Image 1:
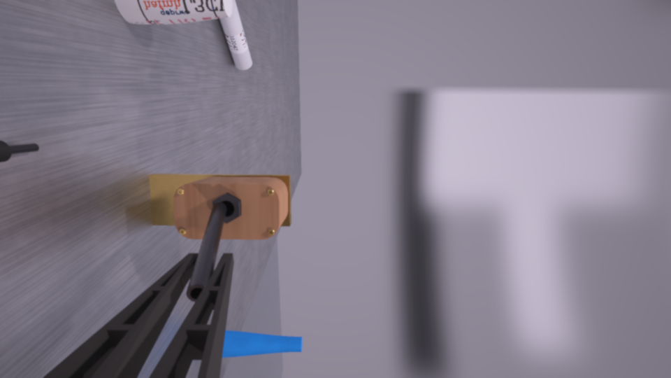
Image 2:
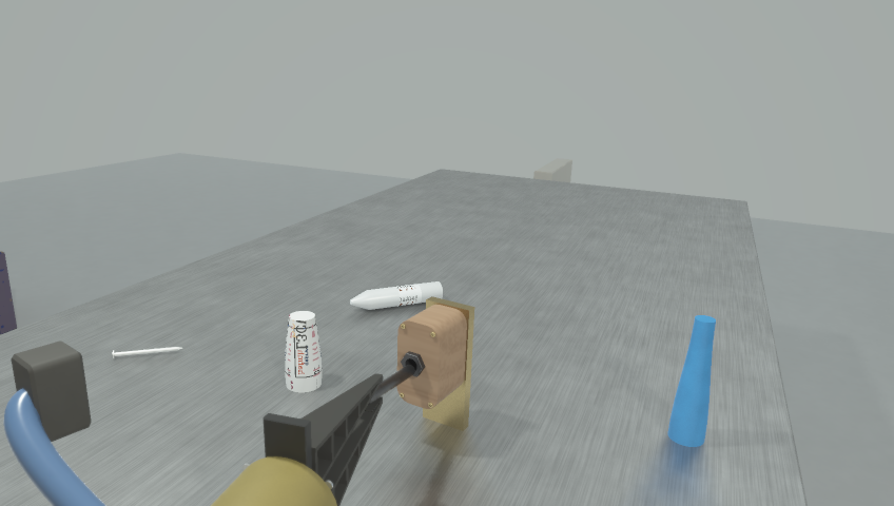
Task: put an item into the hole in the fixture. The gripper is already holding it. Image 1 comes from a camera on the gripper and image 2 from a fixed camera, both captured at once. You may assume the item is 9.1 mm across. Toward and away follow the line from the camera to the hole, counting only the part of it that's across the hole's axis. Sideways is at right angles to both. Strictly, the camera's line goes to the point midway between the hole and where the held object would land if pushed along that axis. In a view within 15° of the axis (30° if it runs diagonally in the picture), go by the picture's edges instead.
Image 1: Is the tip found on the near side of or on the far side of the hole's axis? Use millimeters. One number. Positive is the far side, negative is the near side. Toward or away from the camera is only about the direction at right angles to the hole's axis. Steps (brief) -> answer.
Image 1: tip at x=219, y=208, hole at x=226, y=208
Image 2: tip at x=409, y=370, hole at x=411, y=365
Let g be the gap along the axis, d the offset away from image 1's camera, and s the offset downward in image 1
s ≈ -2.2 mm
In image 1 it looks 3.5 mm out along the axis: 0.35 g + 0.94 d + 0.01 s = 3.5
In image 2 it looks 3.1 mm out along the axis: 0.66 g + 0.15 d - 0.74 s = 3.1
Solving: g = 1.5 mm, d = 3.2 mm
=> 3.2
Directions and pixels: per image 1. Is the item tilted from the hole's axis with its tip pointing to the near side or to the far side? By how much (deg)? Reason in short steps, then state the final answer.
Tip at x=219, y=208
50 mm back along its center line: x=210, y=245
If it were straight, that would be at x=187, y=227
The difference has a component of 6.8 px to the near side
At about 1.85 px/mm, that's 6.8 / 1.85 = 3.7 mm
Its tail end leans asin(3.7 / 50) = 4° that way, so its tip points to the far side
=> 4° to the far side
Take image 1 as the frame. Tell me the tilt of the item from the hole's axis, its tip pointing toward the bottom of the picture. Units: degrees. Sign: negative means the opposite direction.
-16
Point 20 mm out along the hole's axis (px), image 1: x=215, y=215
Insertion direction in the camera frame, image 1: [0.00, -0.14, 0.99]
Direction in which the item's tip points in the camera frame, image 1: [-0.21, -0.33, 0.92]
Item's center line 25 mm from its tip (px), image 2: x=397, y=378
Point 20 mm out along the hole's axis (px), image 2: x=396, y=375
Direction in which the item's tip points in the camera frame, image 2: [0.30, -0.06, 0.95]
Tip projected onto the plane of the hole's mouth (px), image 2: x=410, y=369
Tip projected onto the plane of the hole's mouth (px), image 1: x=220, y=208
